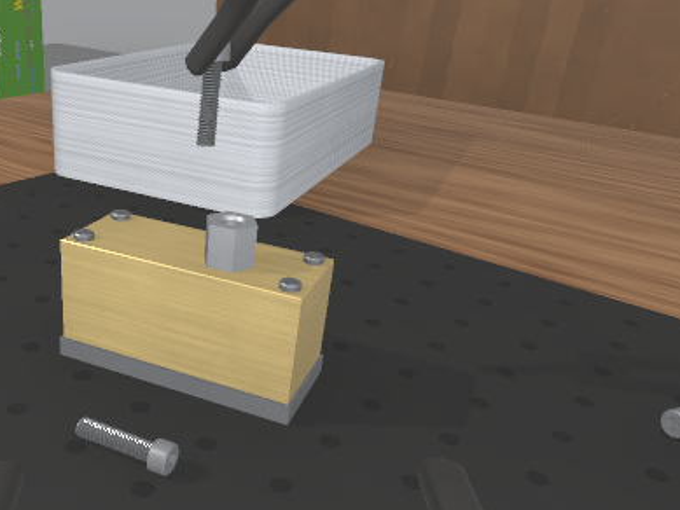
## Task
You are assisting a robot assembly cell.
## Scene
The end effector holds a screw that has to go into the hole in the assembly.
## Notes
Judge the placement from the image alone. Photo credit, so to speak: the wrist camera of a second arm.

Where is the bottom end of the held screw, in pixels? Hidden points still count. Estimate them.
(205, 145)
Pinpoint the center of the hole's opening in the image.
(231, 220)
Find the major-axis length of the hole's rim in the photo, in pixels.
21 px
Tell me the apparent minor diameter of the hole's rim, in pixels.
7 px
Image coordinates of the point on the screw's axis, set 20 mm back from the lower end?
(211, 76)
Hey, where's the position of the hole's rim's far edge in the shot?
(232, 216)
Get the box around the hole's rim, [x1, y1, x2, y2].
[221, 216, 242, 224]
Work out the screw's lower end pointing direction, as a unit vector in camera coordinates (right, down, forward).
[-0.10, 0.92, 0.38]
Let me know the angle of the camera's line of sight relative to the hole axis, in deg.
70 deg
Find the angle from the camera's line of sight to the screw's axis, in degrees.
80 deg
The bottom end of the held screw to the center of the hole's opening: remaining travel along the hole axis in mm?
20.8 mm
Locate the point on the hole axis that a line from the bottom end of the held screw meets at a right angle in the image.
(237, 153)
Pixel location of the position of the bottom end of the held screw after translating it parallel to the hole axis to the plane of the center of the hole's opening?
(201, 210)
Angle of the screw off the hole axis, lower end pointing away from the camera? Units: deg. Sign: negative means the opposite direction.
-5
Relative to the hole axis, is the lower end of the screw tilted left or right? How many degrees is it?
Left, 2 deg
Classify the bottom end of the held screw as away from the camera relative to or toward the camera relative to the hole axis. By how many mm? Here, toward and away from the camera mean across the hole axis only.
Away, 6.9 mm
